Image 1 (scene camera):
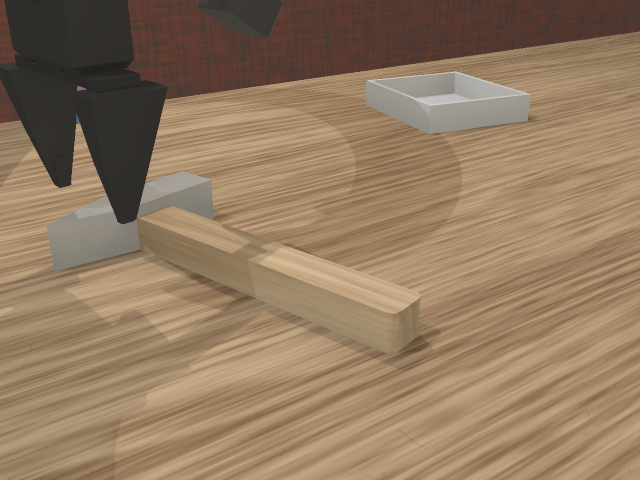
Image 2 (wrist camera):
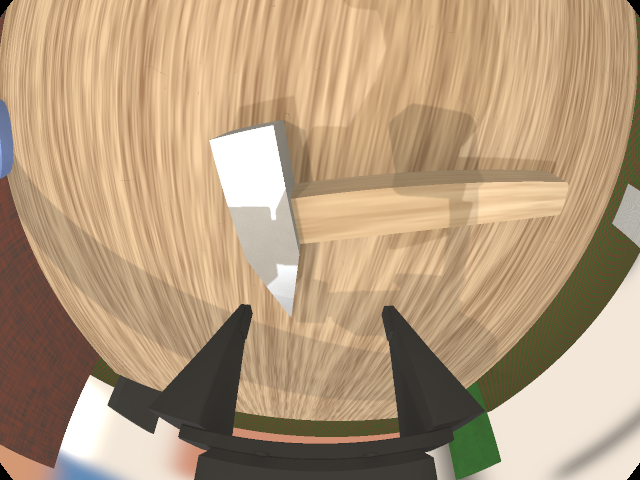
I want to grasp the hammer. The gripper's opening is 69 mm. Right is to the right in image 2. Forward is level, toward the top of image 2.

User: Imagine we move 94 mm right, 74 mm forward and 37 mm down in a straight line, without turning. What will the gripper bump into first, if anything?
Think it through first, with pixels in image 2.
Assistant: Path of the gripper's tip: [317, 311] to [481, 160]
Height above the table: 40 mm to 3 mm
After 66 mm, a finger hits the hammer at [347, 220].
Answer: The hammer
